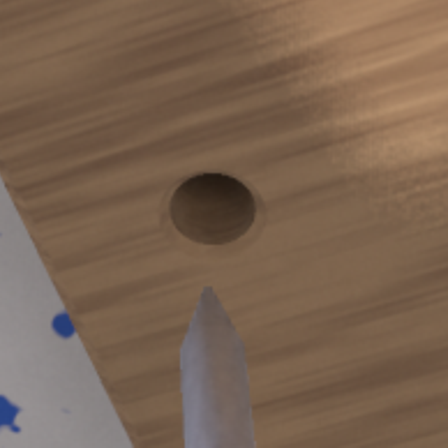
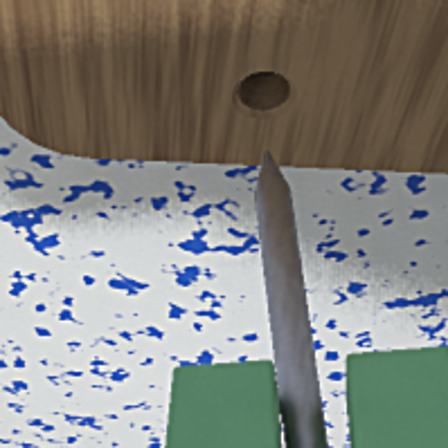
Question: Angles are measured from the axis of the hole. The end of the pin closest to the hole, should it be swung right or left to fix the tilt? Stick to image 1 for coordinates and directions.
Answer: It should be swung right.
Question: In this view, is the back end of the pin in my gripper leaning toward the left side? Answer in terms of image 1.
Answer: No
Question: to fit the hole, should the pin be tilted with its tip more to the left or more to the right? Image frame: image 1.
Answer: right
